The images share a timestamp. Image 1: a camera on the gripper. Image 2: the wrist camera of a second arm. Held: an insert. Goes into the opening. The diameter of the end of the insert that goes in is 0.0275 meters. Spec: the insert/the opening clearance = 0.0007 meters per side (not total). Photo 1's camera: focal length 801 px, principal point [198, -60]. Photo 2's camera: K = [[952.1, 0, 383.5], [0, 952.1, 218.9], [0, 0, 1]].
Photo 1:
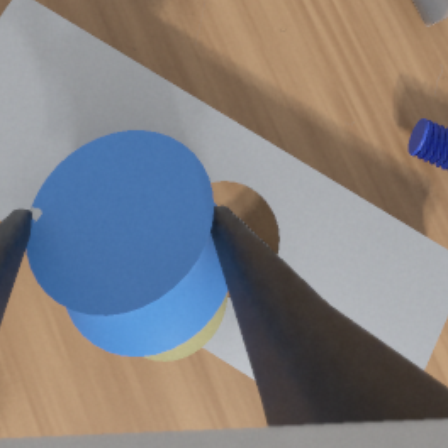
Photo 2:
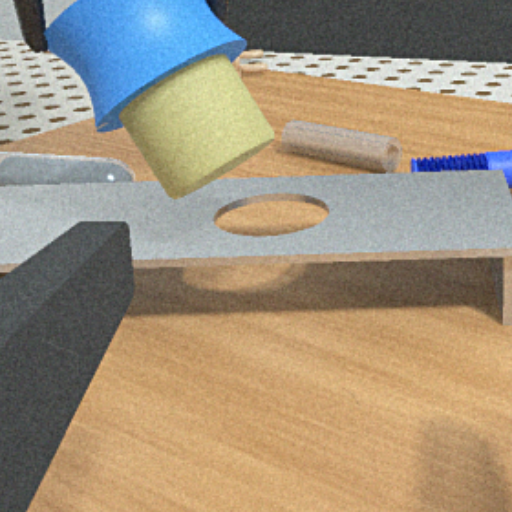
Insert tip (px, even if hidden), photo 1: [171, 300]
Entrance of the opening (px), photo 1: [225, 238]
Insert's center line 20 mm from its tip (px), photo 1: [149, 264]
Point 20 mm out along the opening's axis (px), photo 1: [235, 244]
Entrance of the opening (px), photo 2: [271, 213]
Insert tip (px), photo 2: [224, 169]
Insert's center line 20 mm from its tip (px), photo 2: [176, 92]
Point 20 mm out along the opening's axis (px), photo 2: [264, 136]
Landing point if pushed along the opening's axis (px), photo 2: [232, 244]
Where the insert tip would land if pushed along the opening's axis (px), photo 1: [167, 290]
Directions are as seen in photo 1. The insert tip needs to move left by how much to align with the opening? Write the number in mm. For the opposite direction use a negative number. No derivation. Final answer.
-15.2
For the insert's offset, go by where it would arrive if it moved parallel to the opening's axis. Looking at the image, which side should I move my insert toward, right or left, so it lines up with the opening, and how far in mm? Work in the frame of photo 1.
Right, 15.2 mm
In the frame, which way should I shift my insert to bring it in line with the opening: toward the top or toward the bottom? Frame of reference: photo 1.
top
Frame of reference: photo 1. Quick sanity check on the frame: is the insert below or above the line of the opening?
Below
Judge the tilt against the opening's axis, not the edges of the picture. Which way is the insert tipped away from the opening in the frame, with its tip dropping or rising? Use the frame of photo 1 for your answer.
dropping
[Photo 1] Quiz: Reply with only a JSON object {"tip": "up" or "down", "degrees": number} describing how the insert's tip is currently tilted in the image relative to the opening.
{"tip": "down", "degrees": 28.5}
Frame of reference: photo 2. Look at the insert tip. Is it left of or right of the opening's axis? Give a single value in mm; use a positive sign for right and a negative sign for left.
-9.9
